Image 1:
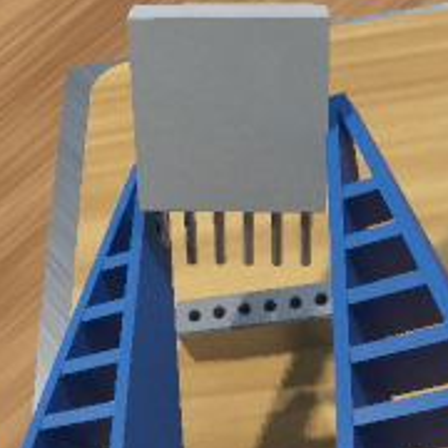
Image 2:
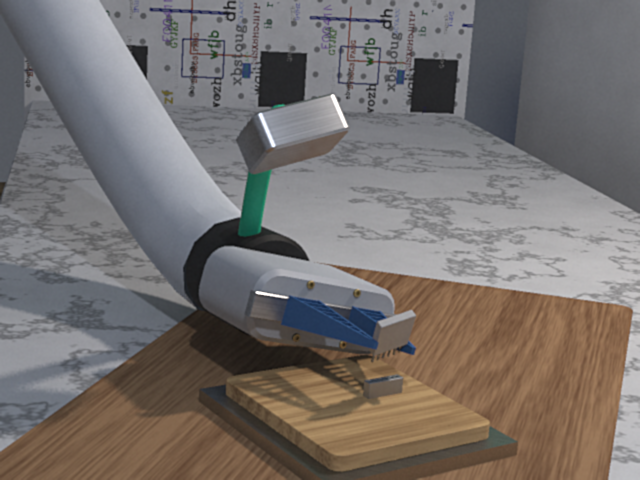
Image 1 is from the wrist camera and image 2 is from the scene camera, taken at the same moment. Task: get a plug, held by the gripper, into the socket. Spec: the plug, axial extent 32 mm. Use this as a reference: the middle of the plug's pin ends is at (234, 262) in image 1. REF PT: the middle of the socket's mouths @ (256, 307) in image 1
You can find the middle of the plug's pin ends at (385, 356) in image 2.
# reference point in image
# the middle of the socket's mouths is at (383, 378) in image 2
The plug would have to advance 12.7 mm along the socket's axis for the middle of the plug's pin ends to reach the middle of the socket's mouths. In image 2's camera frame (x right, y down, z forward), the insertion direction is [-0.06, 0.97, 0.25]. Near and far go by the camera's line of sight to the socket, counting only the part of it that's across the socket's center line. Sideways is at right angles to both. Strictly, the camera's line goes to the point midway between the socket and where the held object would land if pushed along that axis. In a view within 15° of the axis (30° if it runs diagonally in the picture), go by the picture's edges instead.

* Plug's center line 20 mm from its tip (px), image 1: (231, 113)
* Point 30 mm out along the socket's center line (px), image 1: (197, 185)
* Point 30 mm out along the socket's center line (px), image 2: (388, 326)
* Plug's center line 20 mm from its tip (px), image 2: (392, 333)
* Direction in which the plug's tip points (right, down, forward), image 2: [-0.15, 0.70, 0.70]
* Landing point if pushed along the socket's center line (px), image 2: (383, 378)
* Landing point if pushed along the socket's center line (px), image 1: (256, 308)

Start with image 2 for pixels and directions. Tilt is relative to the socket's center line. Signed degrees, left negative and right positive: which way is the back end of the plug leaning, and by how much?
+7.7°

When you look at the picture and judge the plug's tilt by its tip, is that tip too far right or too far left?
The tip is too far left.

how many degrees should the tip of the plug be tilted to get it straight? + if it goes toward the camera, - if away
+30.3°

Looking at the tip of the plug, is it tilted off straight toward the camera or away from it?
Away

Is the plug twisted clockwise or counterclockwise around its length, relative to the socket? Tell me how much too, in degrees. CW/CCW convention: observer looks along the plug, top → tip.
0.0 degrees

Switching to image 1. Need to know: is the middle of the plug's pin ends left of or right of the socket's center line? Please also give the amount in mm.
0.0 mm

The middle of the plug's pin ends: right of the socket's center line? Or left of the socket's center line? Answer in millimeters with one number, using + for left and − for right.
0.0
